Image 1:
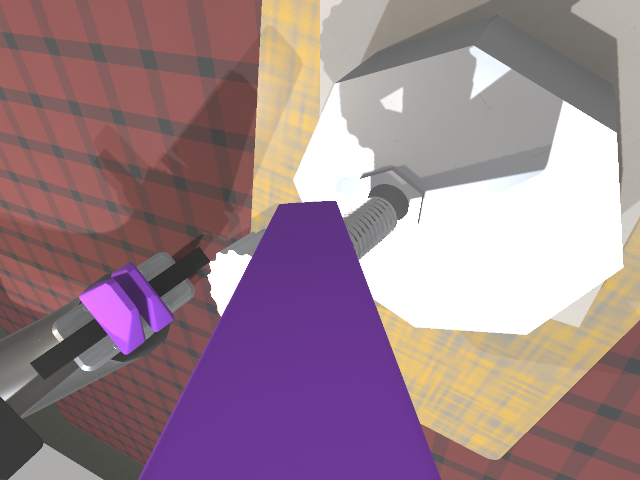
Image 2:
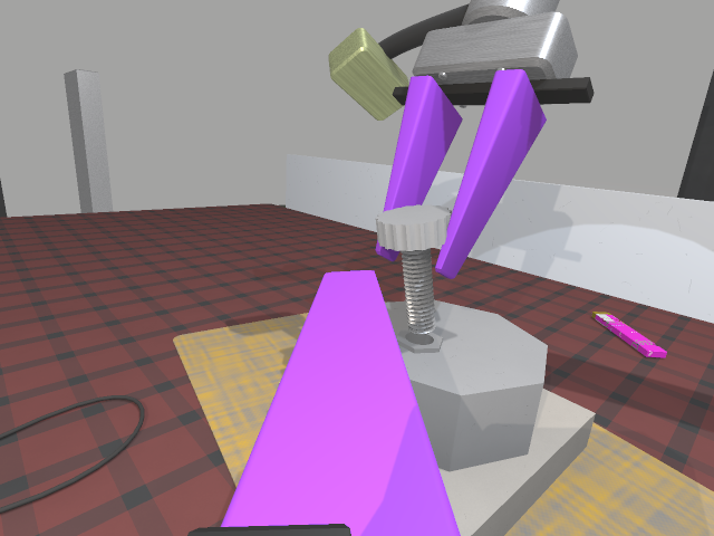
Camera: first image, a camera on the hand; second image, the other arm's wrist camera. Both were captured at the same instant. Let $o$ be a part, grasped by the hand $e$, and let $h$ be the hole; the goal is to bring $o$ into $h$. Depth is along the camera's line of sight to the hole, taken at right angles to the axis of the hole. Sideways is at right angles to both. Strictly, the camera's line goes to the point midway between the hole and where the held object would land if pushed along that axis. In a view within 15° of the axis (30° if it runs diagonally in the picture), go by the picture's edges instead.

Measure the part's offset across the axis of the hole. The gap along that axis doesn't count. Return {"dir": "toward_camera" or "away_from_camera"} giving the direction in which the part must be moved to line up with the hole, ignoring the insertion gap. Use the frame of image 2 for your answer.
{"dir": "away_from_camera"}
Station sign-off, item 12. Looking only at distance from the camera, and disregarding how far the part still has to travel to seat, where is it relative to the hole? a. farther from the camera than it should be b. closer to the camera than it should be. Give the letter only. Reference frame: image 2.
b
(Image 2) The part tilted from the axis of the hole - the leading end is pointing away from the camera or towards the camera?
Away
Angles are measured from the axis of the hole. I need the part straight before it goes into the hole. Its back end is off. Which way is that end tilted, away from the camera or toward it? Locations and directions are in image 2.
Toward the camera.
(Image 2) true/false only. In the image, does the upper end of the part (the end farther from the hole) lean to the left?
true
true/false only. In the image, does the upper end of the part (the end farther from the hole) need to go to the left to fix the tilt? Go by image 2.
false
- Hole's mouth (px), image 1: (387, 203)
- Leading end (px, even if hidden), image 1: (379, 215)
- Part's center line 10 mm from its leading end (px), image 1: (365, 226)
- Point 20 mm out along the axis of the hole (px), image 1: (368, 231)
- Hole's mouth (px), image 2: (419, 338)
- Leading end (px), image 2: (421, 327)
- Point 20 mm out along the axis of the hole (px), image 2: (423, 305)
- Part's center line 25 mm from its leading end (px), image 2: (418, 287)
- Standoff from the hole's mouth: 7.1 mm
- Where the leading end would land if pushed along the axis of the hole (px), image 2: (420, 339)
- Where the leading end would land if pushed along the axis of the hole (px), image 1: (386, 205)
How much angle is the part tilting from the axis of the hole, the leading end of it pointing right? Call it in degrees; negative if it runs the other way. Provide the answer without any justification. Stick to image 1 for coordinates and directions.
12
